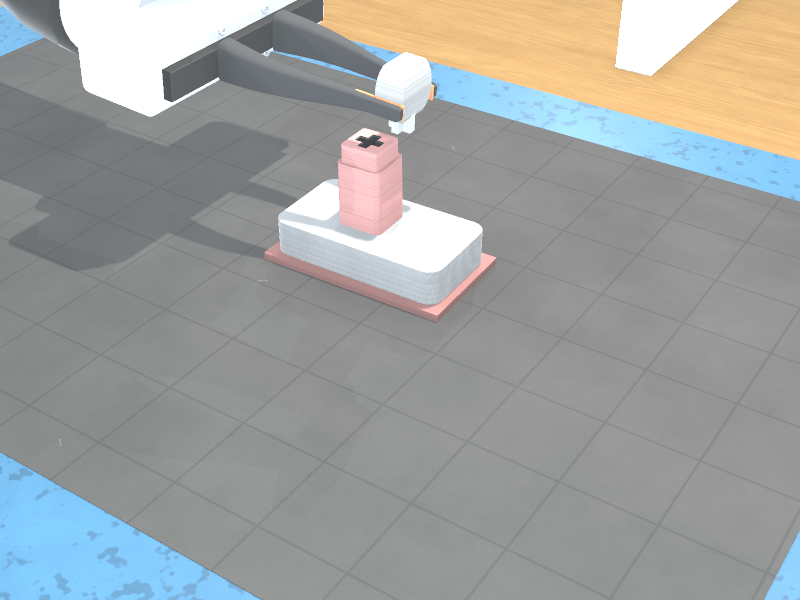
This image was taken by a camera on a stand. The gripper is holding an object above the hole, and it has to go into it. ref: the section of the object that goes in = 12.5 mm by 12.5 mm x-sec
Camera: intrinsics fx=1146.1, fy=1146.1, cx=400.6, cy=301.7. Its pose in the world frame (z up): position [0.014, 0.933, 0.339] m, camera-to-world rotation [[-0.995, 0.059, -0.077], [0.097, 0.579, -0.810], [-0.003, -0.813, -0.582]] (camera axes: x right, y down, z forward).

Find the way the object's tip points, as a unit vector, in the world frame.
[0.05, -0.02, -1.00]

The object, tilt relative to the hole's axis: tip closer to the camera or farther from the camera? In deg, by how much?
farther, 1°

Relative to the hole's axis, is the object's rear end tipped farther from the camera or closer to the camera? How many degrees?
closer, 1°

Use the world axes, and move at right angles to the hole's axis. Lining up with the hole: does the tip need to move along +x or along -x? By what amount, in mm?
+x, 15.7 mm

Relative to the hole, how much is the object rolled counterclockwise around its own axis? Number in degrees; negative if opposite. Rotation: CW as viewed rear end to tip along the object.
-1

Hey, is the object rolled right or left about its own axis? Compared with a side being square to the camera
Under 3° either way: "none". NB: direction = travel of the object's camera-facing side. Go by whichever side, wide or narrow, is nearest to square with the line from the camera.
left

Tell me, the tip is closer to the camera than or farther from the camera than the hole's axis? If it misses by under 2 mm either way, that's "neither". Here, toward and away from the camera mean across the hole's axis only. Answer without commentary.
farther

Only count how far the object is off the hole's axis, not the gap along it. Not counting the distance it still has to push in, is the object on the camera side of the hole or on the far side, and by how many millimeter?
On the far side, 4.3 mm.

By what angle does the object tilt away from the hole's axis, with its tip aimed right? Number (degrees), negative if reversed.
-3

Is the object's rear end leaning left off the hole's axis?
no

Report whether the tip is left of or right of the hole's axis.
right

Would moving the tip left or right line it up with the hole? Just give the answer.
left

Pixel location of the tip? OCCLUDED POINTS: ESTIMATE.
[401, 128]

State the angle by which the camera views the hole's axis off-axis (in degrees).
62°

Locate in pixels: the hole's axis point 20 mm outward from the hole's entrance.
[368, 103]

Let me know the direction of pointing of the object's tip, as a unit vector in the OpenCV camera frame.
[-0.05, 0.80, 0.60]

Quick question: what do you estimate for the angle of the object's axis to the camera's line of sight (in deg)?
62°

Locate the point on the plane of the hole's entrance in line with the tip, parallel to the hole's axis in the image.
[401, 136]

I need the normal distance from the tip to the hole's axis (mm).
16.0 mm
